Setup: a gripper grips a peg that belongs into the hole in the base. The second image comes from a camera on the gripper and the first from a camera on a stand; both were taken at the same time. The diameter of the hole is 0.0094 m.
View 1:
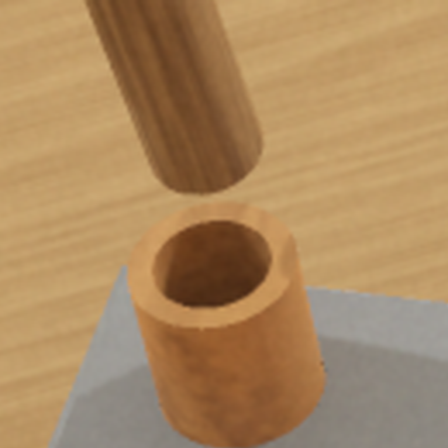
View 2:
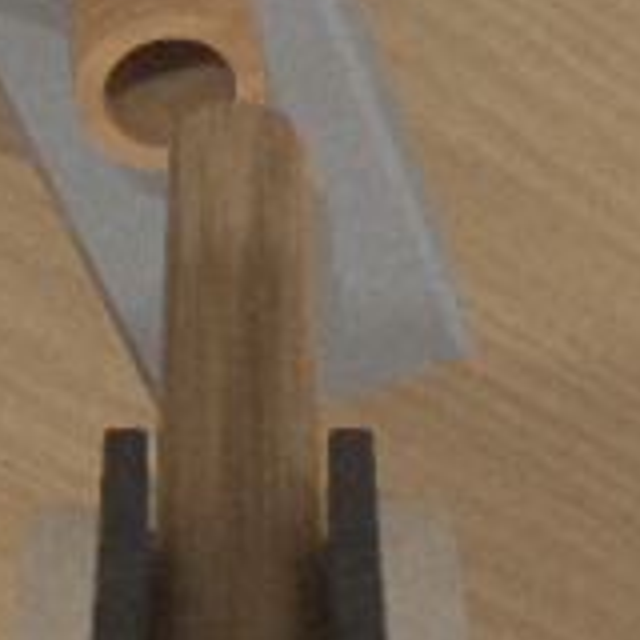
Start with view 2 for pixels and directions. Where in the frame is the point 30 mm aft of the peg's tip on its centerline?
[237, 511]
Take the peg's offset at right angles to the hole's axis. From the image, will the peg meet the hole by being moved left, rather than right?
Yes
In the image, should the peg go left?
Yes
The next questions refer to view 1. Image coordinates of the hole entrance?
[212, 264]
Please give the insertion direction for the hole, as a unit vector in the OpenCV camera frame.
[0.08, 0.58, 0.81]
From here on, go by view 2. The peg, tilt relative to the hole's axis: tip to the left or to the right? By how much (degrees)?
right, 7°
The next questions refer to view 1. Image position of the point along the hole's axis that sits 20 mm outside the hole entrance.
[165, 77]
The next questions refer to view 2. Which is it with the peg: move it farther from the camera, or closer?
Move it farther from the camera, 0.7 mm.
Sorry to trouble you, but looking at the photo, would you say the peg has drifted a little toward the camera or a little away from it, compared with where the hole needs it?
toward
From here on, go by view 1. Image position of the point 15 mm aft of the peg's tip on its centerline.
[158, 21]
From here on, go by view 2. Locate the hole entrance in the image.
[169, 93]
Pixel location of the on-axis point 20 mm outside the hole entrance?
[201, 290]
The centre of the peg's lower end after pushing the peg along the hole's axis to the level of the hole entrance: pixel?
[220, 75]
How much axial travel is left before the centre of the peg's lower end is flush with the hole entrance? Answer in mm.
8.8 mm
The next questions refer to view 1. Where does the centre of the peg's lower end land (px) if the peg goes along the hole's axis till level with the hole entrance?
[226, 229]
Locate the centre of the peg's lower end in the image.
[206, 148]
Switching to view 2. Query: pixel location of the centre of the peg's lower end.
[236, 155]
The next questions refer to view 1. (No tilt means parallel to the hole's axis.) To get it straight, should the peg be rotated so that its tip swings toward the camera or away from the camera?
Toward the camera
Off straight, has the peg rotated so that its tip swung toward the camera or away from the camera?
Away from the camera
